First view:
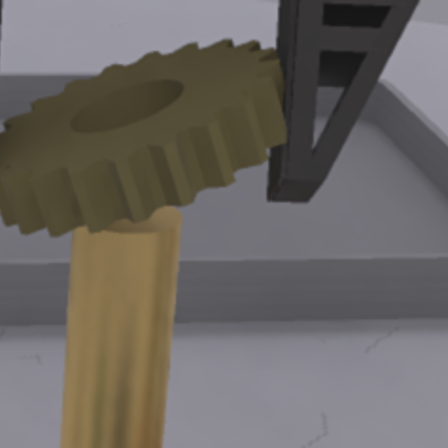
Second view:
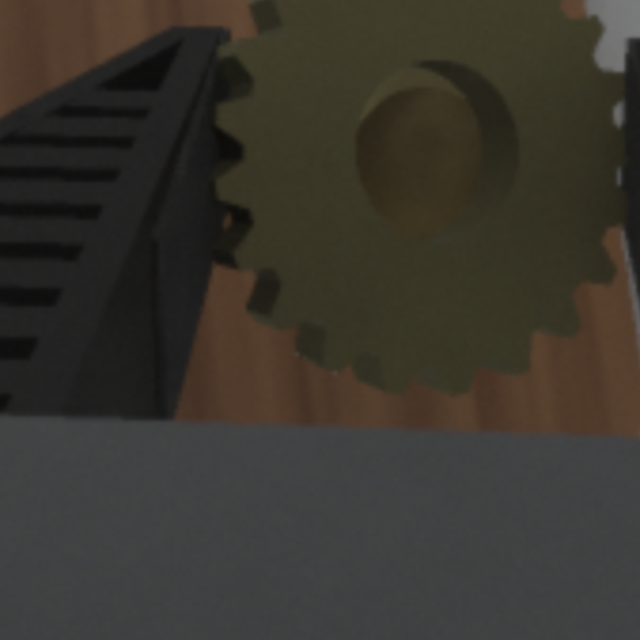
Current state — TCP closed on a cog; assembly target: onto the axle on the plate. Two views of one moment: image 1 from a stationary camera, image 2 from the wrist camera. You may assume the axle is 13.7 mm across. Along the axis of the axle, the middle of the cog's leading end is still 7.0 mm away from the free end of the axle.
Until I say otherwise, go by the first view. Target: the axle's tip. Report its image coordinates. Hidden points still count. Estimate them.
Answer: (127, 214)

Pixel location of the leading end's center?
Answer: (144, 163)

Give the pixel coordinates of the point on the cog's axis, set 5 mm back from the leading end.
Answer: (132, 125)

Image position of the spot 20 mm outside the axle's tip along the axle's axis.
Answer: (139, 54)

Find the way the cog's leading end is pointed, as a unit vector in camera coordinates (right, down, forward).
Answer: [0.34, 0.81, 0.47]

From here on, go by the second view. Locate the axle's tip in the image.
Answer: (424, 163)

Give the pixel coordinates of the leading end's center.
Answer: (406, 150)

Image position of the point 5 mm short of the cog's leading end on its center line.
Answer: (427, 149)

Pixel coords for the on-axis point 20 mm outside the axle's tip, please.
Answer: (424, 168)

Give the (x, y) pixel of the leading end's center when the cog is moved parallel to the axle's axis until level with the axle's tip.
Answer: (407, 149)

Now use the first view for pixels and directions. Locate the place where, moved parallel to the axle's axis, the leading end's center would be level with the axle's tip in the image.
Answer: (140, 218)

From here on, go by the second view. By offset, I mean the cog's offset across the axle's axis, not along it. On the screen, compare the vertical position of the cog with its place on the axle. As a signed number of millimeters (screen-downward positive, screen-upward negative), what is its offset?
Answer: -1.2 mm

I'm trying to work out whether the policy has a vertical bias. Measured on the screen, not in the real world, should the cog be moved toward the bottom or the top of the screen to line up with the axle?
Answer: Bottom

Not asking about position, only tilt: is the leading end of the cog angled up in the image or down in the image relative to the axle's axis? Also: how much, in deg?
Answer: Down, 1°

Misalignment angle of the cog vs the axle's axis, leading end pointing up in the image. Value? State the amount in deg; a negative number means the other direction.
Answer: -1

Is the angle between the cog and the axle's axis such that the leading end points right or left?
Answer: Left

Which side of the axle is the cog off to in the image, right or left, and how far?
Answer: Left, 1.6 mm

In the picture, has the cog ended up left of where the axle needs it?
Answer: Yes

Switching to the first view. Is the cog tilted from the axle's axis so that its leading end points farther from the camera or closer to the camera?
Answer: Farther

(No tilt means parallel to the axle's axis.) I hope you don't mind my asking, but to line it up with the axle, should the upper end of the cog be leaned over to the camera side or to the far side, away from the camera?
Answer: Far side
